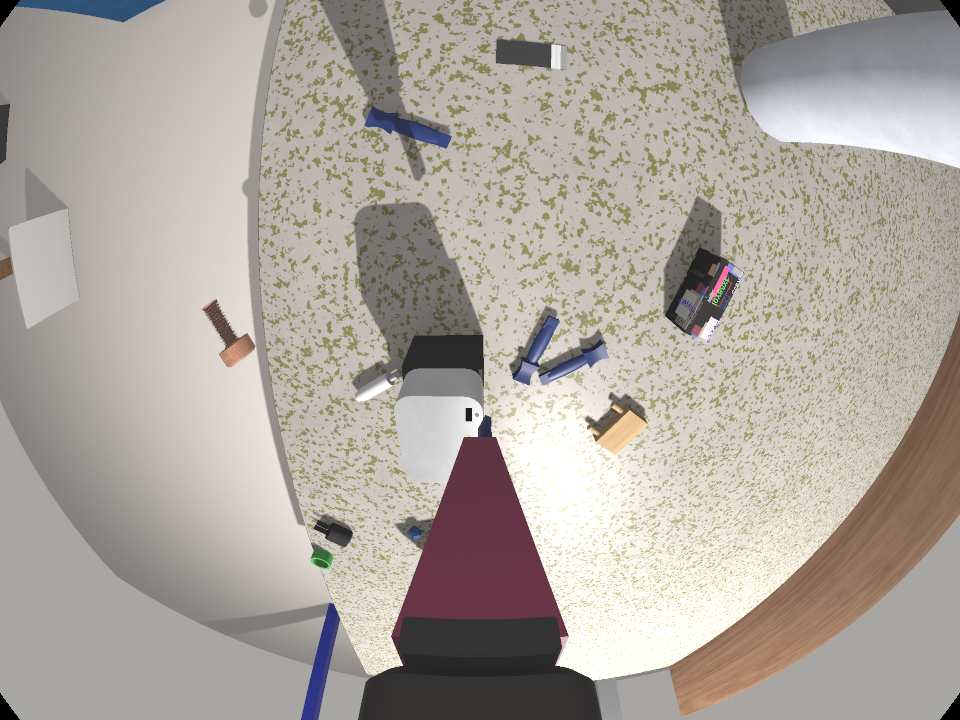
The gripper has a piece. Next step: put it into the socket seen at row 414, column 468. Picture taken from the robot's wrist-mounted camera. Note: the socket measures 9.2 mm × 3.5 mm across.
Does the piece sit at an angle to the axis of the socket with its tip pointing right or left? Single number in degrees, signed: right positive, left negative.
0
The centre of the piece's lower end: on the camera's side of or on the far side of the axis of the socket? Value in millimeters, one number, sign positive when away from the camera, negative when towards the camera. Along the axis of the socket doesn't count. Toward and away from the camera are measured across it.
-8
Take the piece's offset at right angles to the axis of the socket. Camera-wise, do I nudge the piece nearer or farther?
farther
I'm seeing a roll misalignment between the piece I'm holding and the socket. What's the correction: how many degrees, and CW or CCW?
25° CCW
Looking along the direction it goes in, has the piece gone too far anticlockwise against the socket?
No
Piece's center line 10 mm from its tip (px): (484, 432)
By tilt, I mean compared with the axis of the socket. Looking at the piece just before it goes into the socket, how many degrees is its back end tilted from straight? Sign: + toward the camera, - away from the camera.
+8°
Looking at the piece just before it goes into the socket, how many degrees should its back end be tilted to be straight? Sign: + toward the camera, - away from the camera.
-8°
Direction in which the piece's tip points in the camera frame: [0.00, -0.33, 0.94]
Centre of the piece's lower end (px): (484, 422)
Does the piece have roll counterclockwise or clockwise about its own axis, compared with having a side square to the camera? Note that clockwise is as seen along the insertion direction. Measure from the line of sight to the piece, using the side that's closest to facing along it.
Clockwise
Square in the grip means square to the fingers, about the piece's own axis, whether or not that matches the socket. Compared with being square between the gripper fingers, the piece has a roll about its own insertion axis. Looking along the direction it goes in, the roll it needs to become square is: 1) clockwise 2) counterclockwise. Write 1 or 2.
2
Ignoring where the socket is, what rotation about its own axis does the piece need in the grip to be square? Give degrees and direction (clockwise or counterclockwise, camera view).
25° counterclockwise
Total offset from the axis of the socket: 11 mm
